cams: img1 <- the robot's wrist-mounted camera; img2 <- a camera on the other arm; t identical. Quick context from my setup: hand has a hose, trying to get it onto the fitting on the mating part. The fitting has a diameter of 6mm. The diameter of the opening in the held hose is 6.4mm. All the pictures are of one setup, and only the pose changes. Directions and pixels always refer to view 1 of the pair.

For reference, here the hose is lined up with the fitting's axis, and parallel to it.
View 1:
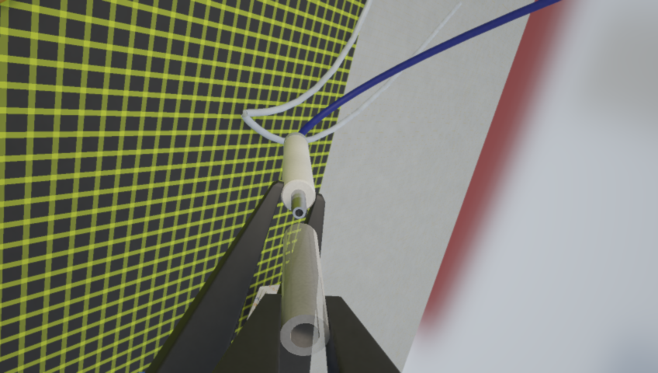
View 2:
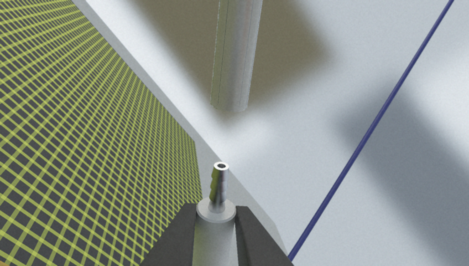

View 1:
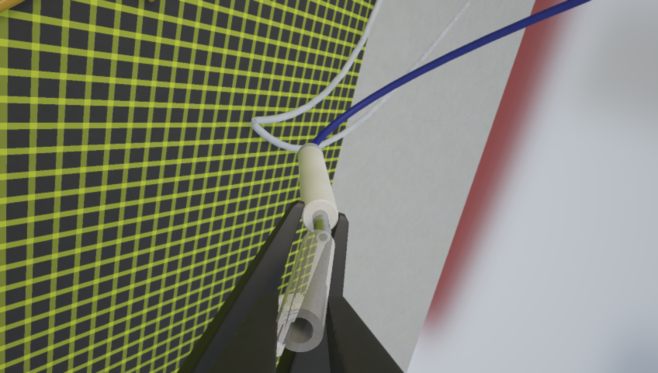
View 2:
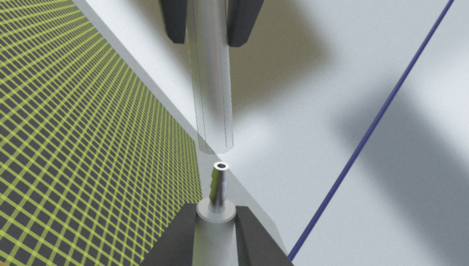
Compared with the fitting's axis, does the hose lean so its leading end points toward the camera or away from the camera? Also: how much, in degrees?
Away, 5 deg
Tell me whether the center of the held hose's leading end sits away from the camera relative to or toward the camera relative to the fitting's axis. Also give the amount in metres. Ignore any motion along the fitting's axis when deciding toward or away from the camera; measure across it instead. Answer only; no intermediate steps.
Toward, 0.001 m
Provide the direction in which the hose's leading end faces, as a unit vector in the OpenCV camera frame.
[0.06, -0.26, 0.96]

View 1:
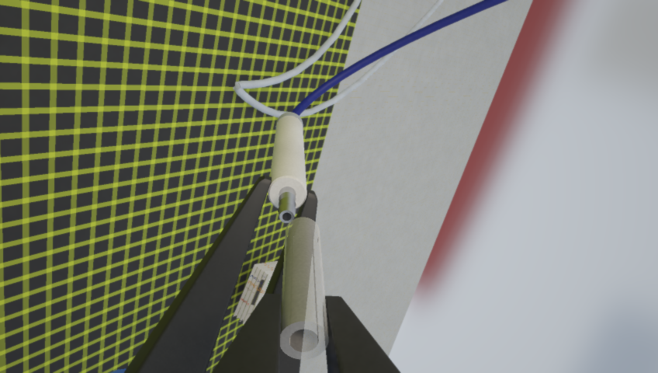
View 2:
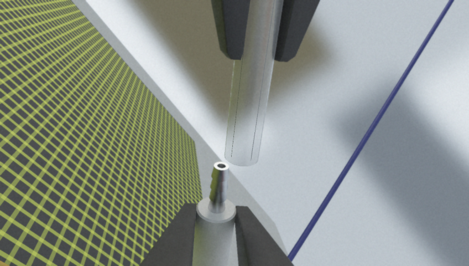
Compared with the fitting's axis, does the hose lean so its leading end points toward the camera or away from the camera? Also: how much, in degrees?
Away, 1 deg
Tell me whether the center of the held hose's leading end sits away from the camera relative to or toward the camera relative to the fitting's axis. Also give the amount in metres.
Away, 0.003 m
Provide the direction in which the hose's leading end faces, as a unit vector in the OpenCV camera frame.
[-0.06, -0.40, 0.91]

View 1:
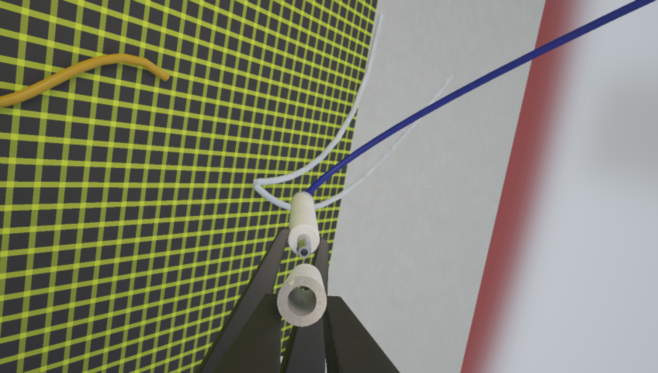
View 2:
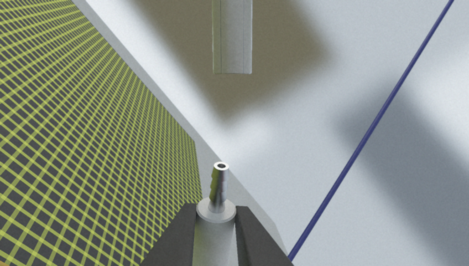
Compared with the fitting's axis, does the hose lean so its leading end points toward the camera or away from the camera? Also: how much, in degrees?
Away, 16 deg
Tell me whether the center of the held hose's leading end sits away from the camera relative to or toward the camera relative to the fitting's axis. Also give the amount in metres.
0.000 m
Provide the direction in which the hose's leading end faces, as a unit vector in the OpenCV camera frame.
[-0.04, 0.12, 0.99]

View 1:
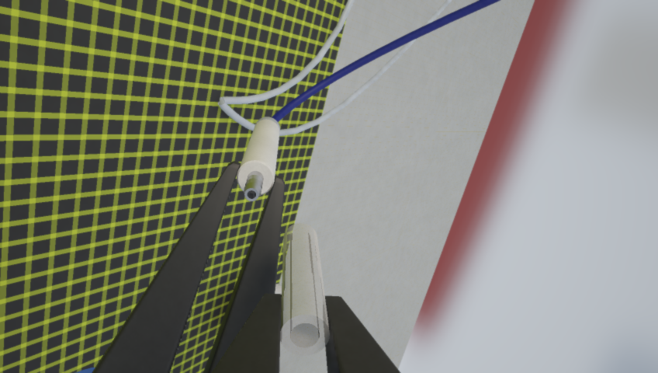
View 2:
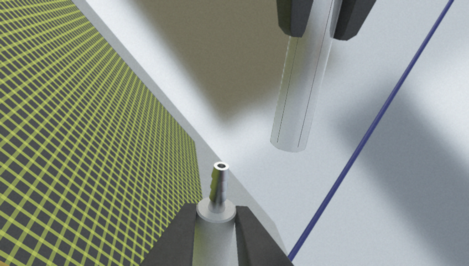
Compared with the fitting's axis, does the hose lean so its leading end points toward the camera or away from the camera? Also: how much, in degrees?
0 deg
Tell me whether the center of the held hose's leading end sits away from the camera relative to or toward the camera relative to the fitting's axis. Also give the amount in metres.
Away, 0.009 m
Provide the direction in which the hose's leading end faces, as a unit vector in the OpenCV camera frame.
[-0.08, -0.33, 0.94]

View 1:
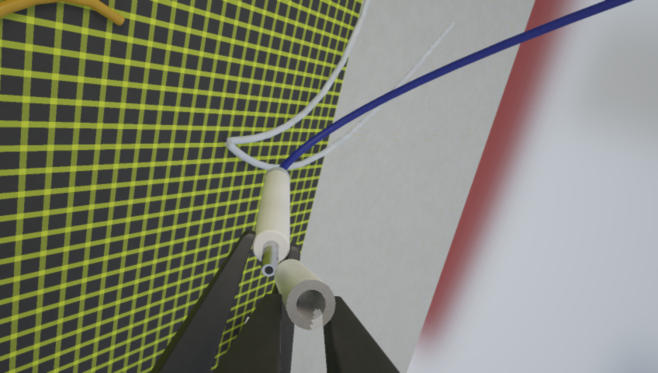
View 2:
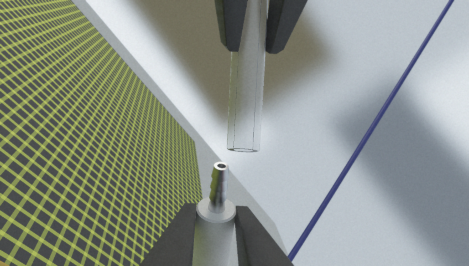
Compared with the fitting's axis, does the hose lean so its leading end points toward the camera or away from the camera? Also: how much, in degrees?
Away, 22 deg
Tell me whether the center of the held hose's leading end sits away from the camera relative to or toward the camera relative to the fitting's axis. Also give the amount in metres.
Toward, 0.001 m
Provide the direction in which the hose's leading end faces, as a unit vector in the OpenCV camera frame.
[-0.18, 0.07, 0.98]
